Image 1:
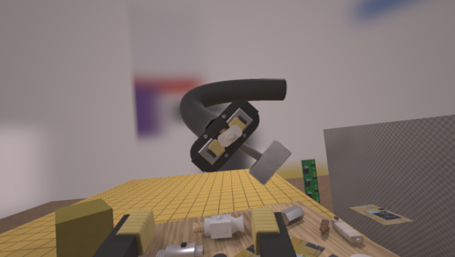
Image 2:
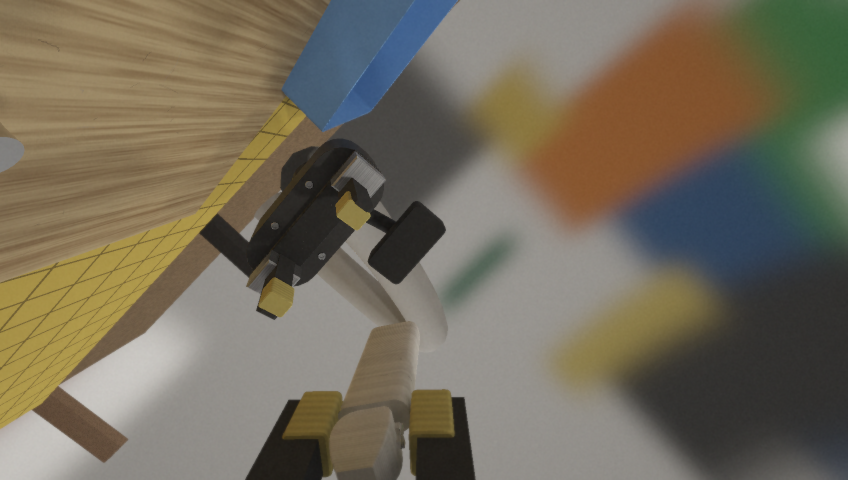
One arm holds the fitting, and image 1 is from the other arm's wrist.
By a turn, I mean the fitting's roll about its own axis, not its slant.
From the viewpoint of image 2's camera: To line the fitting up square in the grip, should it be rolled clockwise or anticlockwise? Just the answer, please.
Clockwise
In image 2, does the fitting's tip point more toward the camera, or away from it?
Away
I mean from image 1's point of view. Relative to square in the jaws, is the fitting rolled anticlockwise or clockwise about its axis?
Clockwise
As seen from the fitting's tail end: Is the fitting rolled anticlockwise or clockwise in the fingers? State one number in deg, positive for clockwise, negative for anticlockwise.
-10.9
